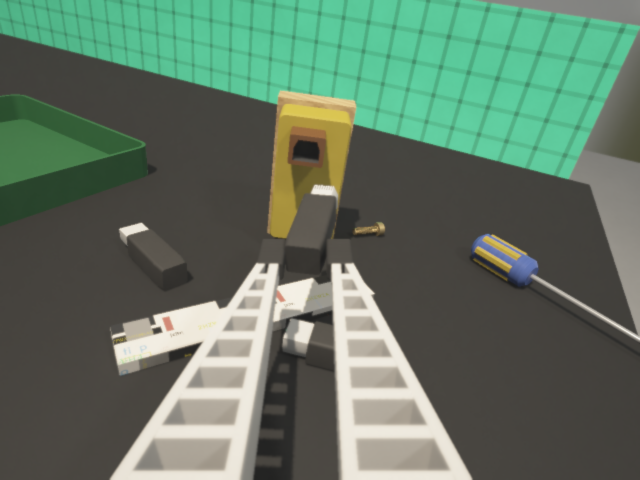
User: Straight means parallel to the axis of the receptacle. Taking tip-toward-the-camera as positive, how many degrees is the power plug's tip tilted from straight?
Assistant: 5.1 degrees
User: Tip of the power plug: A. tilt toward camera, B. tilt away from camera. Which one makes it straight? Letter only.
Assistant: B
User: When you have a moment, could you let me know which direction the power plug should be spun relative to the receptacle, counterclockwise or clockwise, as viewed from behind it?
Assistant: Clockwise
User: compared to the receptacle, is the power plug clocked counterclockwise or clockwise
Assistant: counterclockwise
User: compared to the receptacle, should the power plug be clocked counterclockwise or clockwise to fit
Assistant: clockwise
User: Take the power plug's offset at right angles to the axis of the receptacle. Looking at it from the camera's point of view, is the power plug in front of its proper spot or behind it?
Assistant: behind
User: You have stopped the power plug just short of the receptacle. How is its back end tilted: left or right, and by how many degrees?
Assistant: Left, 9.6°
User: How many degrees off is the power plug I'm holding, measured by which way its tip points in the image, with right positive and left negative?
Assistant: 9.6°
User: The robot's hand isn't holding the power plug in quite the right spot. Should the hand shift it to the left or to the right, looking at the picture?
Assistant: It should shift it to the left.
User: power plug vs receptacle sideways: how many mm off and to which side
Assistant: 10 mm, right
